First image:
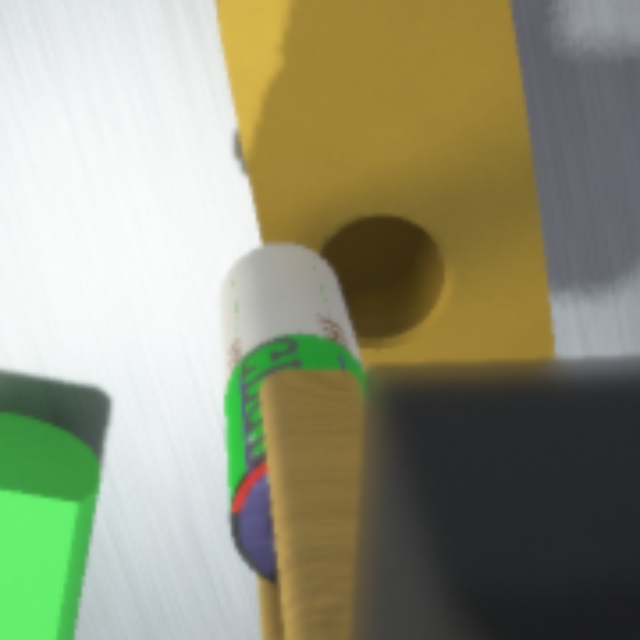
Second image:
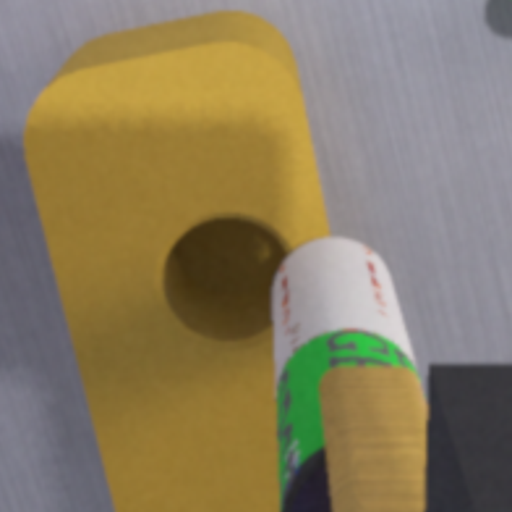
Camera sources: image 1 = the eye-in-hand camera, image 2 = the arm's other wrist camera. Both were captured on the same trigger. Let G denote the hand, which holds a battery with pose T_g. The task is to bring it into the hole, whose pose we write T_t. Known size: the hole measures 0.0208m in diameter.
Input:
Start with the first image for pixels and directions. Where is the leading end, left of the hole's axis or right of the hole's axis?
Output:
left
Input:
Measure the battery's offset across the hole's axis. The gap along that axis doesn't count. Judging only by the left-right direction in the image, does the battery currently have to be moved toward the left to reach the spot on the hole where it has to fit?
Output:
No
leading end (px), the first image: (279,299)
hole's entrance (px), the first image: (380,281)
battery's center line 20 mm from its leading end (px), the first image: (288,352)
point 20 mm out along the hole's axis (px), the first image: (399,330)
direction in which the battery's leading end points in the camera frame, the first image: [0.01, -0.24, 0.97]
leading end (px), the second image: (332,293)
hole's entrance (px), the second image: (227,282)
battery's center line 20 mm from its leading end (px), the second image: (341,347)
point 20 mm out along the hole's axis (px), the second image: (224,333)
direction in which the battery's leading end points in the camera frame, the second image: [0.02, -0.25, 0.97]
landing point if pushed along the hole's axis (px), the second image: (330,279)
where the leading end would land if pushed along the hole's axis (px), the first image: (277,285)
